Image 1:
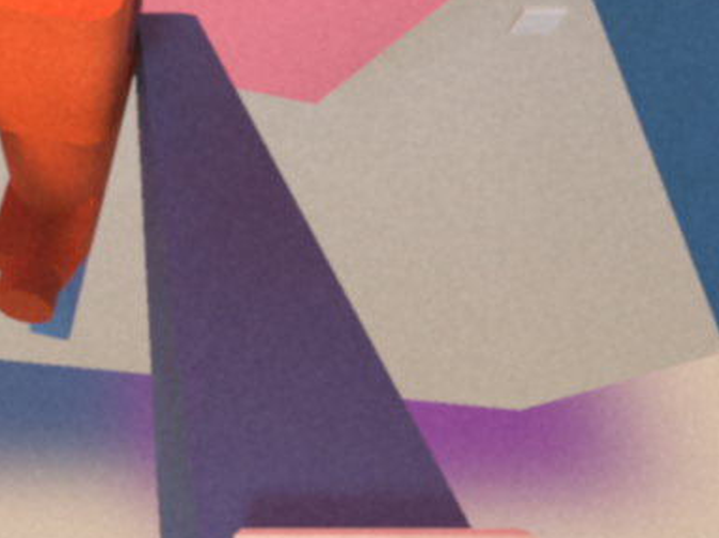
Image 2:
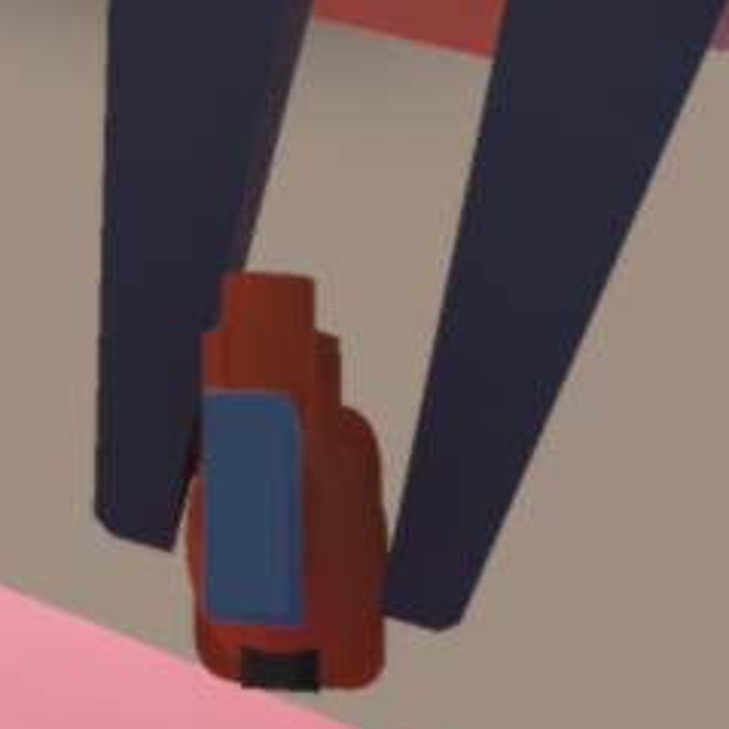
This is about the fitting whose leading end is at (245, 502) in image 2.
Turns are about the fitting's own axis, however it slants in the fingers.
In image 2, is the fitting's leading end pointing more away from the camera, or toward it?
toward

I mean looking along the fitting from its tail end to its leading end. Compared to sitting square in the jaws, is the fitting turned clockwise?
yes

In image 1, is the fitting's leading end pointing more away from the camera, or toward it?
away

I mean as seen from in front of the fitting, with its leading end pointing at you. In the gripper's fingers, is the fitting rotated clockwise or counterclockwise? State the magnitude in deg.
13° counterclockwise
